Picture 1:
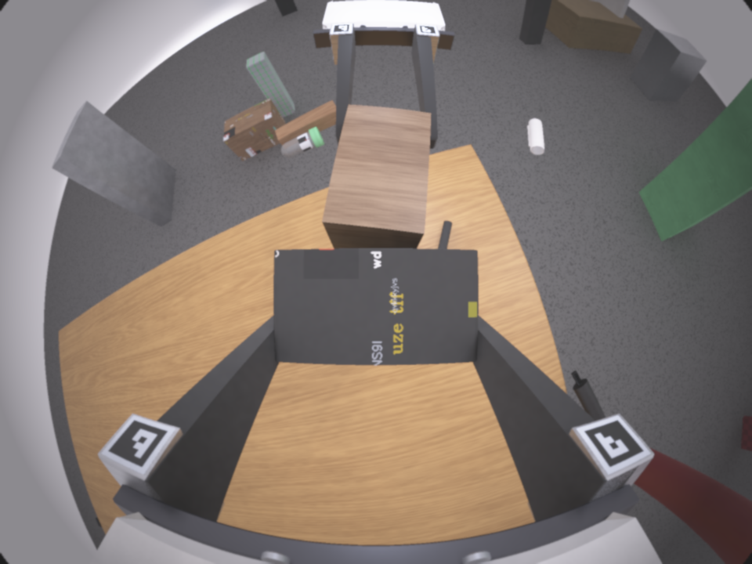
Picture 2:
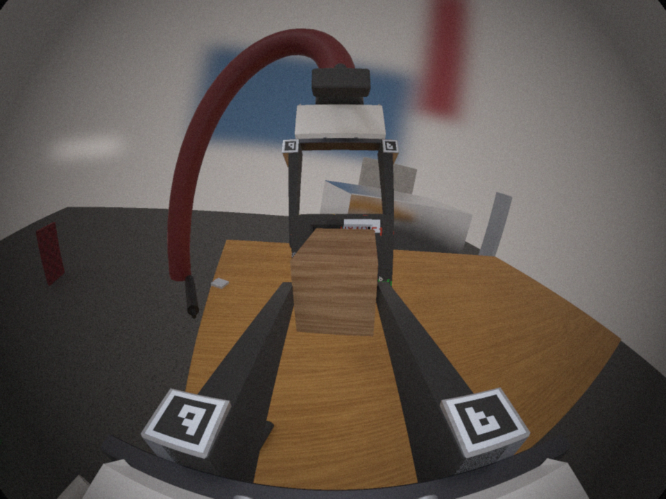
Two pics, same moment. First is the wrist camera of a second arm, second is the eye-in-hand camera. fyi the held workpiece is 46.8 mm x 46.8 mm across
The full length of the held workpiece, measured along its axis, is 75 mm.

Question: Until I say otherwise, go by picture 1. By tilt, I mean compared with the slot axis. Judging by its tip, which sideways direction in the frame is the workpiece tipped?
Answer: Left
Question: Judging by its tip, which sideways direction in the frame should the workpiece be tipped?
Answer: Right
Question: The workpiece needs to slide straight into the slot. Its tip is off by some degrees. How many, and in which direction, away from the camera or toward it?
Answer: 8.9 degrees, toward the camera.
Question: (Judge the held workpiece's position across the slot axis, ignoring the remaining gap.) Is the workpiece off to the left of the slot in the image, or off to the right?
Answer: It's off to the left.
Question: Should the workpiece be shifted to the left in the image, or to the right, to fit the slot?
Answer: It should be shifted to the right.
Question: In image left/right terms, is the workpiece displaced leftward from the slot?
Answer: Yes
